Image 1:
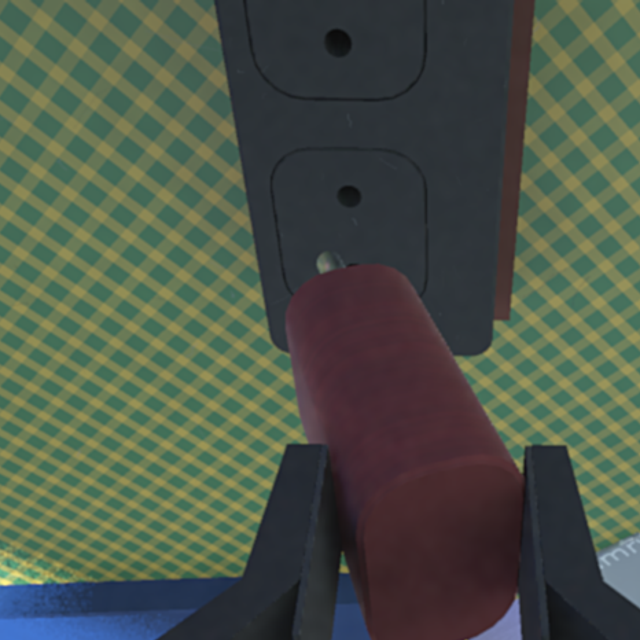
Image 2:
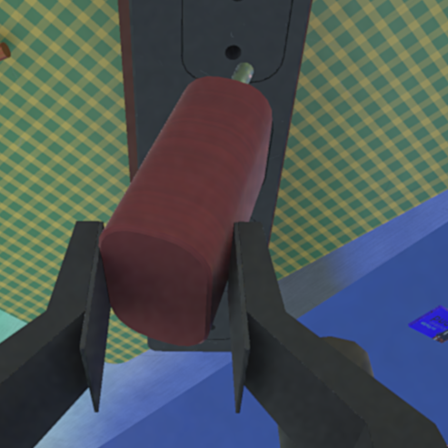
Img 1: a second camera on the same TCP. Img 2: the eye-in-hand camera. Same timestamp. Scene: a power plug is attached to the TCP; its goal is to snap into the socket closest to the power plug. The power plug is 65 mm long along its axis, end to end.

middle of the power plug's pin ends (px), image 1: [333, 306]
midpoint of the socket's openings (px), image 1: [352, 236]
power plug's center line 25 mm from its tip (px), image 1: [367, 386]
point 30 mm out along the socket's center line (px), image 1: [338, 320]
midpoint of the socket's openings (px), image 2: [235, 23]
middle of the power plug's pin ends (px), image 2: [242, 99]
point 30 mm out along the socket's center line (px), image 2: [243, 75]
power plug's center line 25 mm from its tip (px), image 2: [215, 160]
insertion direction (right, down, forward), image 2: [0.01, -0.68, 0.73]
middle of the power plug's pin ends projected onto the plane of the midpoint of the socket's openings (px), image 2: [234, 40]
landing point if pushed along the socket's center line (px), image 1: [349, 214]
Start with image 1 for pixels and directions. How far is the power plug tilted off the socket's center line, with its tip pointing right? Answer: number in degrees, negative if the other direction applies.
-17.7
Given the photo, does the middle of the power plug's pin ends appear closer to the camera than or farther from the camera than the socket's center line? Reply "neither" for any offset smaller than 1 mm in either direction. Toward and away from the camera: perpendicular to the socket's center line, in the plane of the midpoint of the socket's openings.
closer
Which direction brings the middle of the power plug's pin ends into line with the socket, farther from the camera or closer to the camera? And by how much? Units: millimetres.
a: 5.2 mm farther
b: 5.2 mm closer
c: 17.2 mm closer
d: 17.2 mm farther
a
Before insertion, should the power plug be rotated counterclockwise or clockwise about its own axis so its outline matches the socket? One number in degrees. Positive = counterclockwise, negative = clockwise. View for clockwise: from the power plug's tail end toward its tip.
-0.6
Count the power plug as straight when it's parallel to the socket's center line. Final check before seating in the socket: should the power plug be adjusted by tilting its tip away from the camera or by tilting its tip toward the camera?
It should be adjusted by tilting its tip 7.6° toward the camera.
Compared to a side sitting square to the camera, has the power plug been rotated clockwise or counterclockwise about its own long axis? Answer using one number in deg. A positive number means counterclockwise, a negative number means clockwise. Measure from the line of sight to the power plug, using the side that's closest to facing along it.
-14.3
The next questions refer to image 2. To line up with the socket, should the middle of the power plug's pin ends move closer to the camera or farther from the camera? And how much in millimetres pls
5.3 mm closer
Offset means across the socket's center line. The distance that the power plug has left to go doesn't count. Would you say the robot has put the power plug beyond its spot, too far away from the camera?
Yes
